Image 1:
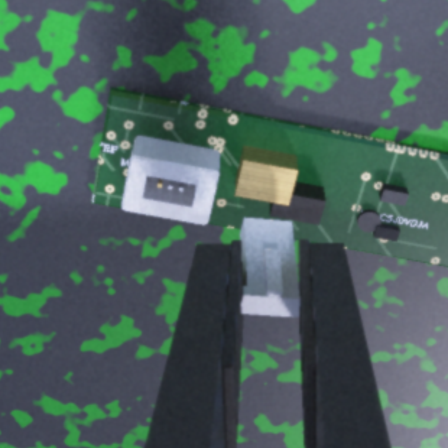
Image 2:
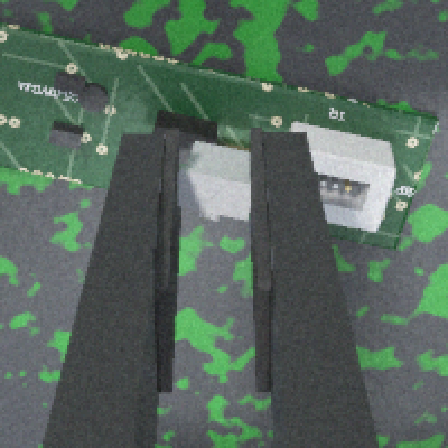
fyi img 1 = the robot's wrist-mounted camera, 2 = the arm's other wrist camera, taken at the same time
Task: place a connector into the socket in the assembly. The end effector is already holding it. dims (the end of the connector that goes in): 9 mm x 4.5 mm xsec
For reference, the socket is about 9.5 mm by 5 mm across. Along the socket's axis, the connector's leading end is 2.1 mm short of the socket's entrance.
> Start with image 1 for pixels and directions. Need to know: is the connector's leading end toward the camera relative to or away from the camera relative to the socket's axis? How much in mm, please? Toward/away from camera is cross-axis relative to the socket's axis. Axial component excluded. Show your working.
Image 1: leading end at (265, 226), socket at (169, 191)
Image 2: leading end at (221, 160), socket at (336, 191)
Let g be the gap along the axis, d the offset away from image 1's camera, and s the offset to the right in image 1
s ≈ 18.2 mm
In image 1 it looks 3.8 mm out along the axis: 0.52 g + 0.85 d - 0.09 s = 3.8
In image 2 it looks -6.4 mm out along the axis: 0.54 g - 0.82 d - 0.19 s = -6.4
Solving: g = 2.2 mm, d = 5.0 mm
Final answer: Away, 5.0 mm
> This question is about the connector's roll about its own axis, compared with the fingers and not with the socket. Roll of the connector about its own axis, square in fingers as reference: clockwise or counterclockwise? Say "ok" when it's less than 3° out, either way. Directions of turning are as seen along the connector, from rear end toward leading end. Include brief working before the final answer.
Across its leading end, its midline runs from (242, 224) to (289, 228)
Square in the fingers, that would run from (241, 227) to (289, 225)
So it's rolled about 11° clockwise
Final answer: Clockwise
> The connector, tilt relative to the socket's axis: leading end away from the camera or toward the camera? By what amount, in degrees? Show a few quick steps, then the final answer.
If it were straight, the connector would be seen about 33° from end-on
It's seen about 49° from end-on
Its rear end leans 49 - 33 = 16° away from the camera, so its leading end points toward the camera
Final answer: Toward, 16°
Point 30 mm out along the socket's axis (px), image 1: (154, 290)
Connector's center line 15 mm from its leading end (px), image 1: (270, 291)
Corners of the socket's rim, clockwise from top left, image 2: (310, 171), (370, 184), (362, 211), (302, 198)
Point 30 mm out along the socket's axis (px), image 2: (352, 316)
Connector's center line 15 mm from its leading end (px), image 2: (214, 188)
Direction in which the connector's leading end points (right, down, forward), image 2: [0.08, -0.08, 0.99]
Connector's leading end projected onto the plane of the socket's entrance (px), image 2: (221, 153)
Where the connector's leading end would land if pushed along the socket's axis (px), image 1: (265, 220)
